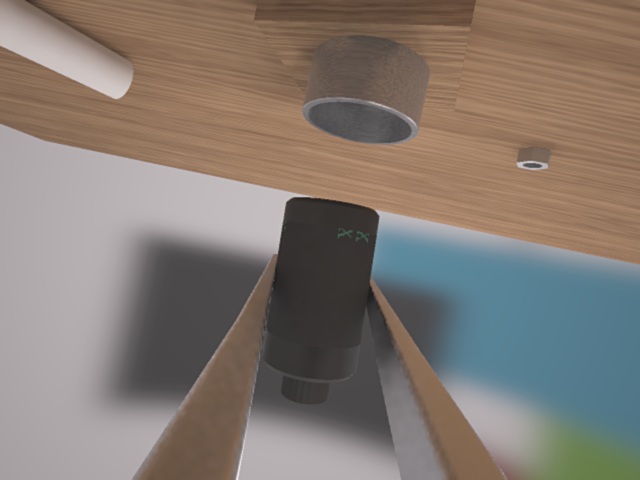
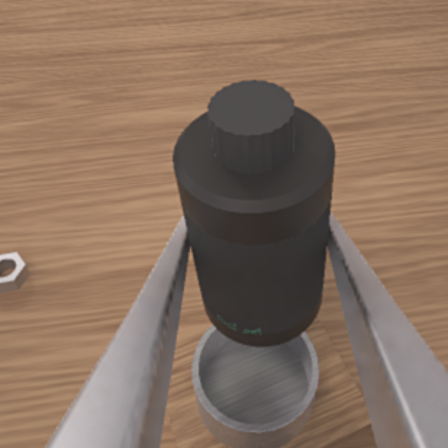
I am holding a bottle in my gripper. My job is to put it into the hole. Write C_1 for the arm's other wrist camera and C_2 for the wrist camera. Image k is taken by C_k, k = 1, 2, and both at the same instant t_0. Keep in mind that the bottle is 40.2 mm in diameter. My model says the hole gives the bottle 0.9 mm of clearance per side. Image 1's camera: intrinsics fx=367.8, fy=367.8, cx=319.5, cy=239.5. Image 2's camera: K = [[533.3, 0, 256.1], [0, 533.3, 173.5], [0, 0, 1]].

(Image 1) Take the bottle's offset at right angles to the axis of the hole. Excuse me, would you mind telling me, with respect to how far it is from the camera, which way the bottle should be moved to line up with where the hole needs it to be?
Nearer the camera
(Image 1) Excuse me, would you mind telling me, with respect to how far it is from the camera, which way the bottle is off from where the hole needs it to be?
Too far from the camera
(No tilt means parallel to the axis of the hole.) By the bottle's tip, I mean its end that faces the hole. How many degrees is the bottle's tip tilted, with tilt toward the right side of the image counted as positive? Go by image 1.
-3.1°
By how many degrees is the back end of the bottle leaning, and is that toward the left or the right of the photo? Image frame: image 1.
3.1°, toward the right.
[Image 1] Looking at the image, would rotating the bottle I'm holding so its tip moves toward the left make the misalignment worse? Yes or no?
Yes
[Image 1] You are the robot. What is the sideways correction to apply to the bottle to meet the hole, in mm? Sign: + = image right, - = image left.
+3.6 mm
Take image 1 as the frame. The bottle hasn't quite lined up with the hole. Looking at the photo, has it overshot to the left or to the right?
It has overshot to the left.
